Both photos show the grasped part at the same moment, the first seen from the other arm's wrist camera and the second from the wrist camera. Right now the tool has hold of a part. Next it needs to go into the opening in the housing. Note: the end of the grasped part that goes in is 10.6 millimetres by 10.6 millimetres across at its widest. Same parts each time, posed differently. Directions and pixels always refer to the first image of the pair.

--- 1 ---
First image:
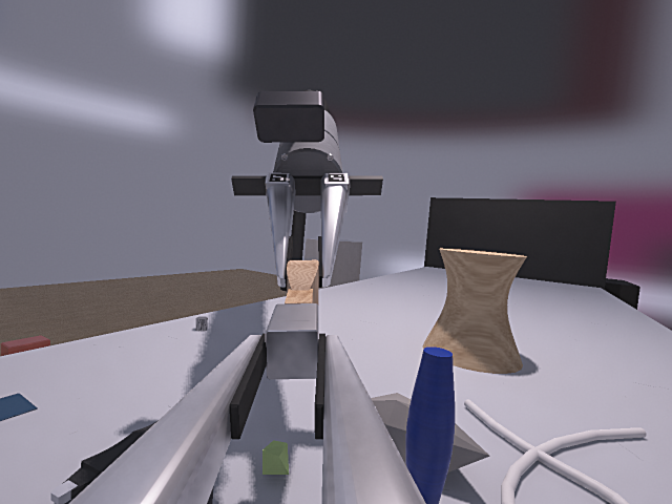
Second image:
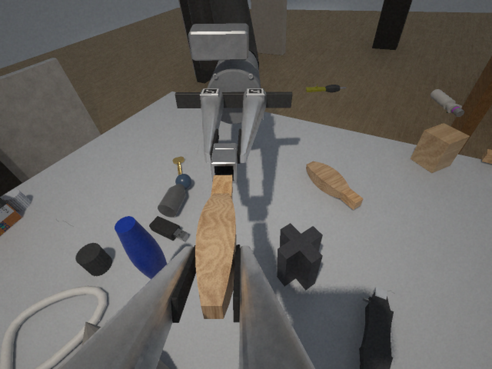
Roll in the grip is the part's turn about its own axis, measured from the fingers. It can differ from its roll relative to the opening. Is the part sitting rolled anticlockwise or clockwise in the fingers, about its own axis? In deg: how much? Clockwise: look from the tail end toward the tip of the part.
0°
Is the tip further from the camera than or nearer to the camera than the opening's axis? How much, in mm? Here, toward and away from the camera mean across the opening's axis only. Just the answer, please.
0 mm
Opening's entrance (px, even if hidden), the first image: (297, 323)
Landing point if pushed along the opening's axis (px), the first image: (297, 323)
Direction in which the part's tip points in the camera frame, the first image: [0.03, 0.18, -0.98]
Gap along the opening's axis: 8 mm

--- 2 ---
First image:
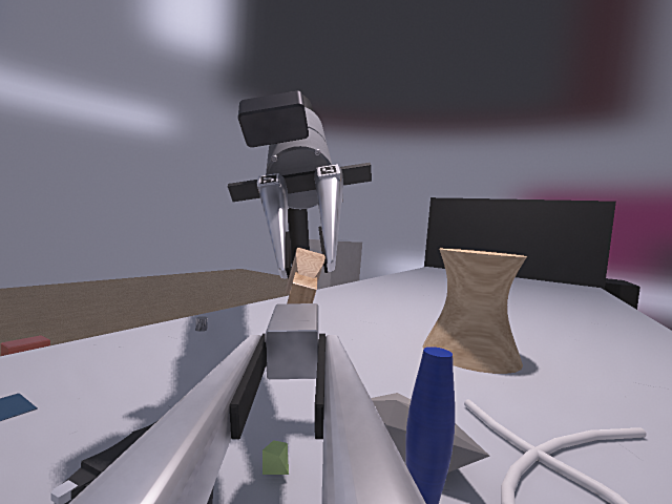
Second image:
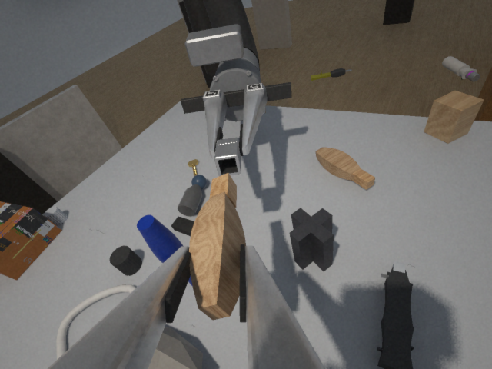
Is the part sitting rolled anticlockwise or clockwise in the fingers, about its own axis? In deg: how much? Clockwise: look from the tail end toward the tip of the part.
Anticlockwise, 25°
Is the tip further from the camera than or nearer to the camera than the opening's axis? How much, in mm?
Nearer, 3 mm
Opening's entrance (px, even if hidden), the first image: (297, 323)
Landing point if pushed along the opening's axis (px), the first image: (298, 315)
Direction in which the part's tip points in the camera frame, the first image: [0.03, 0.18, -0.98]
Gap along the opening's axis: 21 mm

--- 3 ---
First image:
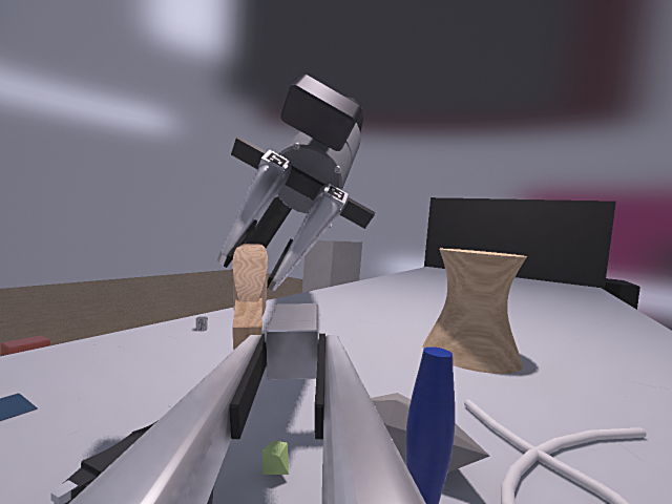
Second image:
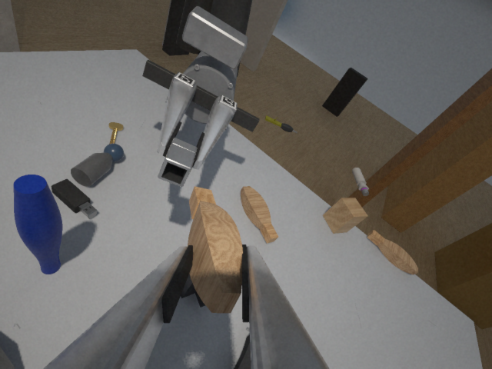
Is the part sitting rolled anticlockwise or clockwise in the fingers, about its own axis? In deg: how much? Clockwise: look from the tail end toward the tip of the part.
Clockwise, 23°
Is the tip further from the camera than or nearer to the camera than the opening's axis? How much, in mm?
Further, 12 mm
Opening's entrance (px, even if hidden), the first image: (297, 323)
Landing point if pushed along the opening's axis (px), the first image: (246, 340)
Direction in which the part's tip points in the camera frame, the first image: [0.18, 0.43, -0.88]
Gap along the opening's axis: 2 mm

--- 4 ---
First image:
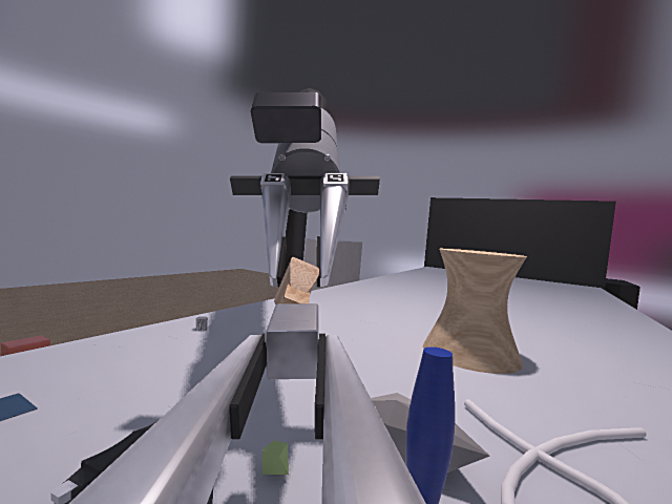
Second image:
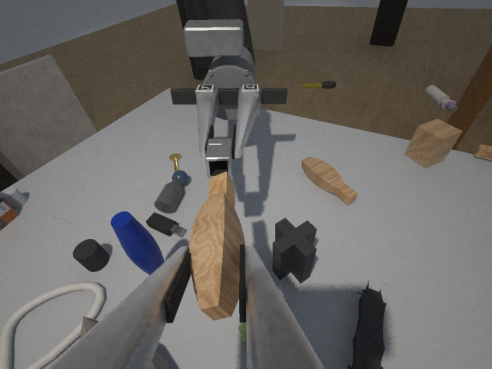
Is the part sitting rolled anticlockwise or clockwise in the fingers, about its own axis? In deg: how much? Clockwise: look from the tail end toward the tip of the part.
Anticlockwise, 24°
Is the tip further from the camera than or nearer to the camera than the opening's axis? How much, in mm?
Further, 1 mm
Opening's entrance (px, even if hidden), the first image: (297, 323)
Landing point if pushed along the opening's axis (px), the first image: (289, 324)
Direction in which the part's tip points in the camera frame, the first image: [0.04, 0.17, -0.99]
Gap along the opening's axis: 12 mm

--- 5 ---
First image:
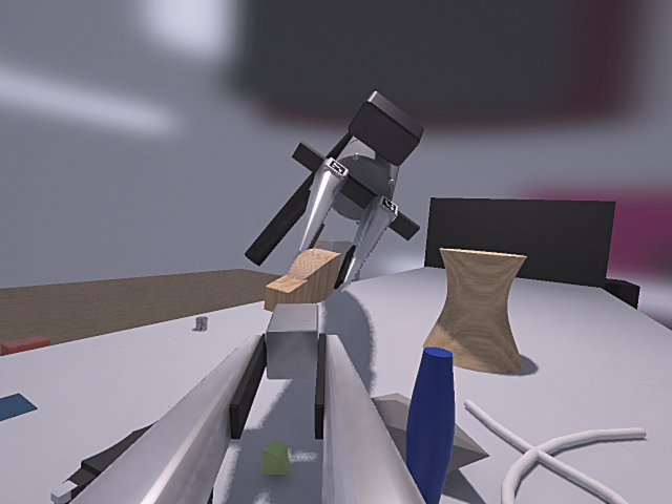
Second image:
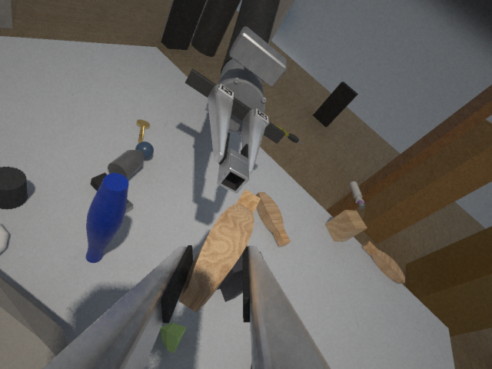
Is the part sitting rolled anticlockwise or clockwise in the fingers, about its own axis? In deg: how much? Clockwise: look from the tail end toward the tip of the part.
Clockwise, 28°
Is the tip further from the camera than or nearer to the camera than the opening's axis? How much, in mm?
Nearer, 1 mm
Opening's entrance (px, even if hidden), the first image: (297, 323)
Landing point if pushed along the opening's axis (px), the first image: (270, 314)
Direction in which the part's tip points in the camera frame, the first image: [-0.34, 0.19, -0.92]
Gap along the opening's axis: 15 mm
